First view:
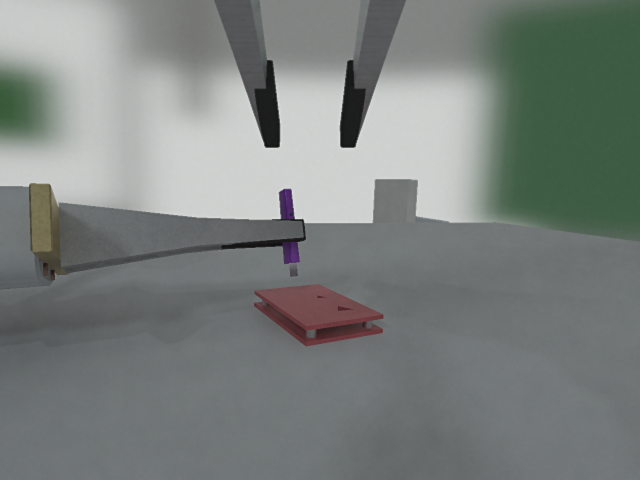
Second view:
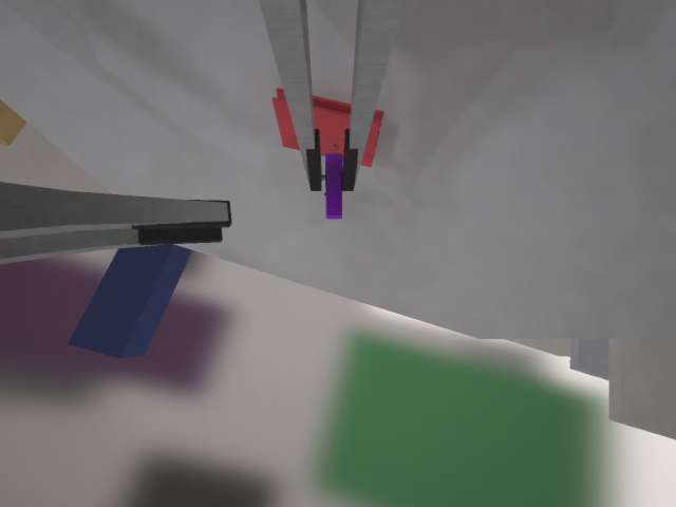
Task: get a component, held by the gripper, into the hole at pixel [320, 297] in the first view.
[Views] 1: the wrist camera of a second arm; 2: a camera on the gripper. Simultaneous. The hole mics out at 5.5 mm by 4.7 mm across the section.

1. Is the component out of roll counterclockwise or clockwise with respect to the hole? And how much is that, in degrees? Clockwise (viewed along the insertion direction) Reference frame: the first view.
Unclear from this view: probably between 11° clockwise and 26° counterclockwise. A closer look or another angle would help.

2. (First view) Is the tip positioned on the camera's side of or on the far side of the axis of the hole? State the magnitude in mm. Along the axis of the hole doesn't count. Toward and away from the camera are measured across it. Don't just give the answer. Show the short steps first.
The first view: tip at [293, 276], hole at [320, 297]
The second view: tip at [333, 146], hole at [335, 146]
Let g be the gap along the axis, d the offset away from the first view's camera, and s the offset to the right in the first view
s ≈ -15.6 mm
In the first view it looks 10.6 mm out along the axis: 0.96 g + 0.27 d + 0.01 s = 10.6
In the second view it looks -0.8 mm across the axis (right is positive): 0.96 d - 0.28 s = -0.8
Solving: g = 12.7 mm, d = -5.4 mm
Final answer: 5.4 mm to the camera's side

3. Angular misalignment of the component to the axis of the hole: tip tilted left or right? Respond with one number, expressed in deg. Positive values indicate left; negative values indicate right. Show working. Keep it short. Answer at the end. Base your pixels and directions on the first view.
Tip at [293, 276]
30 mm back along its center line: [288, 223]
If it were straight, that would be at [294, 222]
The difference has a component of 6.8 px left
At about 1.82 px/mm, that's 6.8 / 1.82 = 3.7 mm
Its tail end leans asin(3.7 / 30) = 7° that way, so its tip points right
Final answer: -7

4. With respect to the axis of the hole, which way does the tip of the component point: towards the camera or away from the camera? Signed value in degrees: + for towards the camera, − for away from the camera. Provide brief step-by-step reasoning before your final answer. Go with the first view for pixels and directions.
If it were straight, the component would be seen about 77° from end-on
It's seen about 91° from end-on
Its tail end leans 91 - 77 = 14° away from the camera, so its tip points towards the camera
Final answer: +14
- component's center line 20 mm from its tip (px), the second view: [334, 174]
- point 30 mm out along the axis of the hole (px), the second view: [323, 183]
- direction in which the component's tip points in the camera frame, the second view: [0.00, -0.95, 0.31]
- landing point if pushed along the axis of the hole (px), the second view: [339, 130]
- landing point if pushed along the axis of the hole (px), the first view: [292, 298]

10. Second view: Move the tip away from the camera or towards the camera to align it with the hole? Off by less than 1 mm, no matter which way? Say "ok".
away

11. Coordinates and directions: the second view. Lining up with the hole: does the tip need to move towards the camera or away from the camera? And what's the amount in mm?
16.5 mm away
